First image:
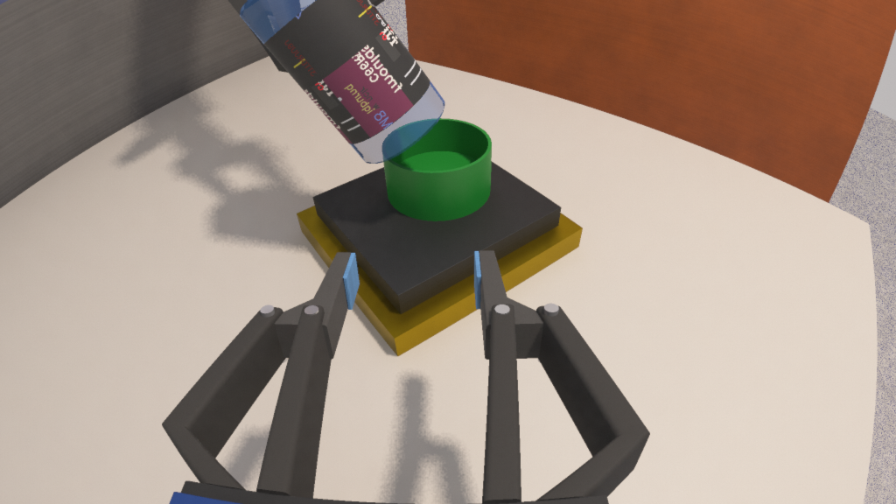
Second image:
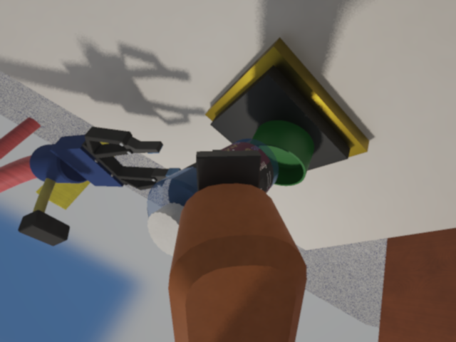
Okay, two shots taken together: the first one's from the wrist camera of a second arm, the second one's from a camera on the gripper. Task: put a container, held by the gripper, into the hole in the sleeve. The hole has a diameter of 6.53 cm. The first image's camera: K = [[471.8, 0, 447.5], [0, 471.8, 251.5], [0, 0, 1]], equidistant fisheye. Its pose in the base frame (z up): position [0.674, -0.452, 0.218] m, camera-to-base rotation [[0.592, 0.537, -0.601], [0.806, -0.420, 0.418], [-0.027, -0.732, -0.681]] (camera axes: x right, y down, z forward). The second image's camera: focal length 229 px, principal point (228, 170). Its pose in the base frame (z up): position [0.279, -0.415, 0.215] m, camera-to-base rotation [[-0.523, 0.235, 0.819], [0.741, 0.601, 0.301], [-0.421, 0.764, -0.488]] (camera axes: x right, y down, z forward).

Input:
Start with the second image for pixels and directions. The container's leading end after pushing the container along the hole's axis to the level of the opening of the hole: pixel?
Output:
(257, 154)
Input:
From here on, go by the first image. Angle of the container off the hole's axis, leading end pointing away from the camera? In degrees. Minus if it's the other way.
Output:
-6
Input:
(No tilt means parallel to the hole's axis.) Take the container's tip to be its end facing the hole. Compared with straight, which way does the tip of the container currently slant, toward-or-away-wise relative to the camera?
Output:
Toward the camera
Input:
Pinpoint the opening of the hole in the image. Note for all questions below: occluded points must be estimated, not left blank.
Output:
(436, 142)
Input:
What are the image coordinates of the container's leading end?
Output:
(405, 131)
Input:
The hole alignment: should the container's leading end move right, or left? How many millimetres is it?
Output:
18.7 mm right
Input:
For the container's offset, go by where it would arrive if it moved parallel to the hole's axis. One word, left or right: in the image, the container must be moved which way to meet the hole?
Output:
right
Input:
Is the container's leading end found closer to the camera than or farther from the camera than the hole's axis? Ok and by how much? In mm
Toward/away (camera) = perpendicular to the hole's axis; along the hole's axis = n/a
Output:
14.0 mm closer
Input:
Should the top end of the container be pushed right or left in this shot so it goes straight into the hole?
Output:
Right.
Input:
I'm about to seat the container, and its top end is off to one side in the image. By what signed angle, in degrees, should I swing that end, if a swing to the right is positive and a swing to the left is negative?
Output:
31°
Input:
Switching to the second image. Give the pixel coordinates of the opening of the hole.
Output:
(273, 166)
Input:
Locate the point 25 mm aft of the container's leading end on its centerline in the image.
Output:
(240, 174)
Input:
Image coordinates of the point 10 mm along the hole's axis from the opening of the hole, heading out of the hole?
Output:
(270, 173)
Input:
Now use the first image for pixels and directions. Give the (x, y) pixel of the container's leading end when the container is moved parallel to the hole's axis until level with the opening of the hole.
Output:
(407, 156)
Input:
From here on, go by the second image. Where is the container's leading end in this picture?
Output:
(251, 166)
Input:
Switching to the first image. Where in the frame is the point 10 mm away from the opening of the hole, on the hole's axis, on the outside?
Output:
(436, 129)
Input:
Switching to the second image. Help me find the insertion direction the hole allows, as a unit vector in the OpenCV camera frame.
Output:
[0.42, -0.76, 0.49]
